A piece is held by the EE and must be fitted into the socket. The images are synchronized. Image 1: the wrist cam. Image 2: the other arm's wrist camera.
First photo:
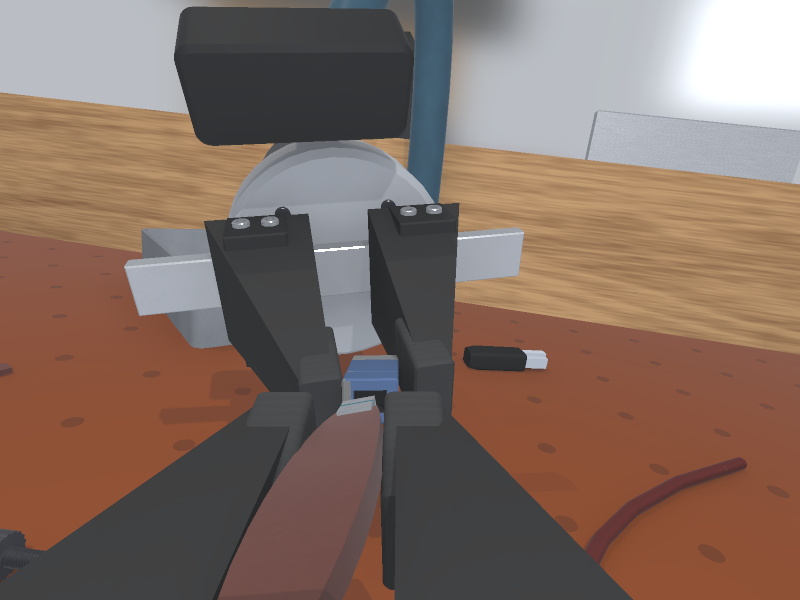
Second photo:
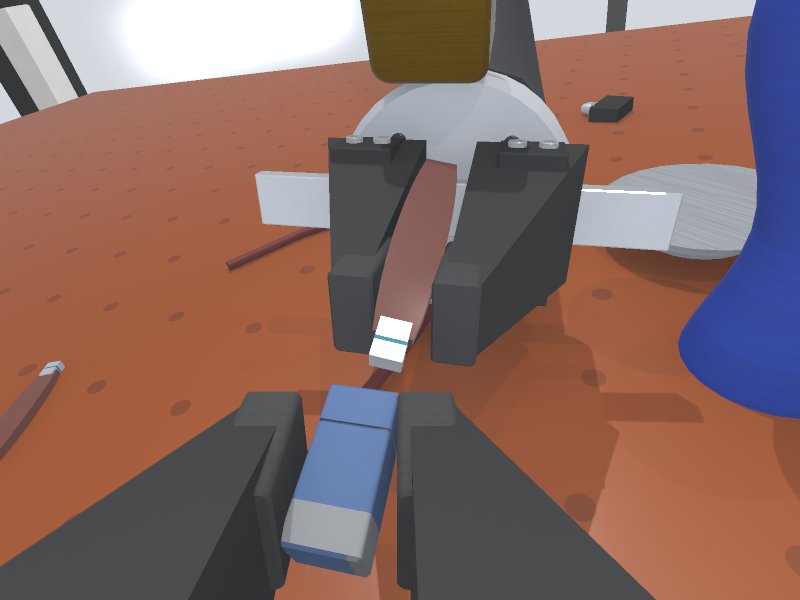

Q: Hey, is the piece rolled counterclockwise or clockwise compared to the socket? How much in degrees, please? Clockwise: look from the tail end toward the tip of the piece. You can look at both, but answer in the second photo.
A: counterclockwise, 10 degrees
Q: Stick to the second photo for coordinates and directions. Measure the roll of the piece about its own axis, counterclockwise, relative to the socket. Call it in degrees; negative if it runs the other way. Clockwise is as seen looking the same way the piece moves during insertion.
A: 10
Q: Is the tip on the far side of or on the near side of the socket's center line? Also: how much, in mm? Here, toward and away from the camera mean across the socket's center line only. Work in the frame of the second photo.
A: near side, 1.2 mm
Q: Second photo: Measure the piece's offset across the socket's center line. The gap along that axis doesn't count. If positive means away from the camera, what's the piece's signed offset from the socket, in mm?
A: -1.2 mm
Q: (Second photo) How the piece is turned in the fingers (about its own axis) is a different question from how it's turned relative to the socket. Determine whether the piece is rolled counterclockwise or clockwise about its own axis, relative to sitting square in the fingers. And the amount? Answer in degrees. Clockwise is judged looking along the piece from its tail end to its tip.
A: counterclockwise, 10 degrees
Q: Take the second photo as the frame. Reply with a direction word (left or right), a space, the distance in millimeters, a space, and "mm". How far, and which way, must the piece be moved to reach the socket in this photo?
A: left 1.0 mm
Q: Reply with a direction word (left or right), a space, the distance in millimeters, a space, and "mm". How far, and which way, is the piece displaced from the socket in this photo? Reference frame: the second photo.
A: right 1.0 mm
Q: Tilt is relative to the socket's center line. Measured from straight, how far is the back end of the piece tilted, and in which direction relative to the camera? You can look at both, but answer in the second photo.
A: 3°, toward the camera
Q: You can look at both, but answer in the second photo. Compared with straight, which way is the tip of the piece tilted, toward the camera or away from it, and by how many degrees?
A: Away from the camera, 3°
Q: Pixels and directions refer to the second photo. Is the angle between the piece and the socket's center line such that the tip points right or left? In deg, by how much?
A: left, 1 degree
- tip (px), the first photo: x=360, y=408
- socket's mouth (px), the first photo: x=370, y=401
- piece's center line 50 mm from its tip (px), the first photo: x=290, y=572
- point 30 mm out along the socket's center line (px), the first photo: x=356, y=467
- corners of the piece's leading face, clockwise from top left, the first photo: x=343, y=400, x=374, y=395, x=378, y=415, x=347, y=421
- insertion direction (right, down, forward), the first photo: [0.00, -0.08, 1.00]
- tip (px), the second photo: x=385, y=363
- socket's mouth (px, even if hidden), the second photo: x=368, y=401
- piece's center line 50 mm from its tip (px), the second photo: x=437, y=181
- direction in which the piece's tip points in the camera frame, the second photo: [-0.22, 0.78, -0.59]
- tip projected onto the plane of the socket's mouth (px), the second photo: x=375, y=399
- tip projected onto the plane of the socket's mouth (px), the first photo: x=363, y=397
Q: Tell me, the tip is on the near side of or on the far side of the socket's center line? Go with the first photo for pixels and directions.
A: near side
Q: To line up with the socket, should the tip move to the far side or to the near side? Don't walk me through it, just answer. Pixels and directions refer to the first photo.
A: far side
